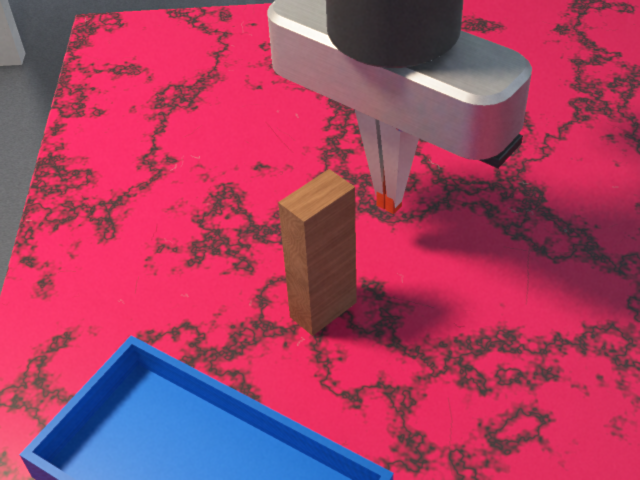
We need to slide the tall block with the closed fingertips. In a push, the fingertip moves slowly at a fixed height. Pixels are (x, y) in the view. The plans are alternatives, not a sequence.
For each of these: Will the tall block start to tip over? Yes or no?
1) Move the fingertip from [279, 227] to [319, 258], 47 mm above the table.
Yes
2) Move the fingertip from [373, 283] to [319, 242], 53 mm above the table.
Yes
